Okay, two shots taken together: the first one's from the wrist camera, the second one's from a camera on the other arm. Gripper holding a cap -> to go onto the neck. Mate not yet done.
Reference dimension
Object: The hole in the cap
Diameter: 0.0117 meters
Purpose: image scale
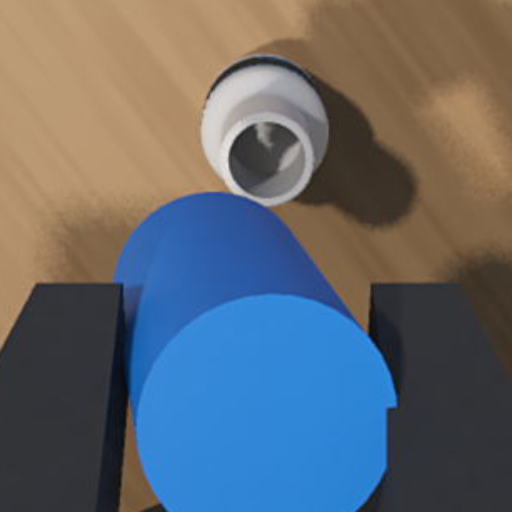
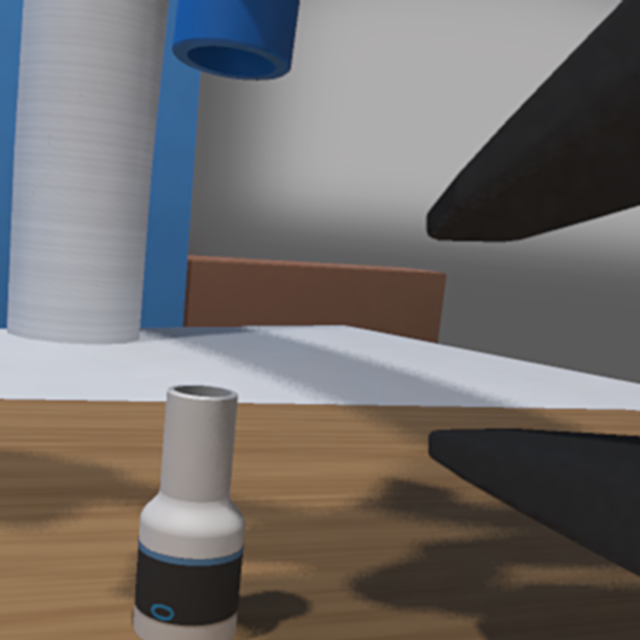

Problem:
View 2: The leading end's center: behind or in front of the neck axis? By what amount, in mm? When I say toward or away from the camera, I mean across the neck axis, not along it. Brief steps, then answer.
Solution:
Leading end at [231, 61], neck at [202, 391]
Gap along the axis ≈ 45.1 mm
Pushed straight on, it lands at [205, 398]
Its miss has a component of 7.4 px toward the viewer
Scale that way ≈ 1.34 px/mm
Offset = 7.4 / 1.34 = 5.5 mm
=> 5.5 mm in front
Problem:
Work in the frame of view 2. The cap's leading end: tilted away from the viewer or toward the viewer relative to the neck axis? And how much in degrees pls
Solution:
7° toward
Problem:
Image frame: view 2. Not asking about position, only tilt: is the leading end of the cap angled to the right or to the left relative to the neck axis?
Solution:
Left
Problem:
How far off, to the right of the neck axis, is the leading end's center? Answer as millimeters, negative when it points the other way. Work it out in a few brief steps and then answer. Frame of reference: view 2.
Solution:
Leading end at [231, 61], neck at [202, 391]
Gap along the axis ≈ 45.1 mm
Pushed straight on, it lands at [205, 398]
Its miss has a component of 3.2 px to the right
Scale that way ≈ 6.96 px/mm
Offset = 3.2 / 6.96 = 0.5 mm
=> 0.5
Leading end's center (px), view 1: [210, 287]
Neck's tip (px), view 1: [266, 160]
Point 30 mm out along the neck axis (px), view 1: [270, 218]
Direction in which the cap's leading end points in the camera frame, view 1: [-0.14, -0.10, 0.99]
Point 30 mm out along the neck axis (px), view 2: [218, 181]
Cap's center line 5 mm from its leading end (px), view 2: [236, 22]
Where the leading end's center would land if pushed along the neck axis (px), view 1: [221, 181]
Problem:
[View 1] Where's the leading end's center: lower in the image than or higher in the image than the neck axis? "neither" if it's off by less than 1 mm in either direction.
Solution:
Lower
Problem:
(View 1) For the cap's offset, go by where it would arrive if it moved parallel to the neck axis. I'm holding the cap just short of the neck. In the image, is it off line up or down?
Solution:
down
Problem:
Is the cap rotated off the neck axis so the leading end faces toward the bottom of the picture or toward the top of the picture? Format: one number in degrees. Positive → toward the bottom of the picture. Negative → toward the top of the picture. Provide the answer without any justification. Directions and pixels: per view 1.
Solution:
0
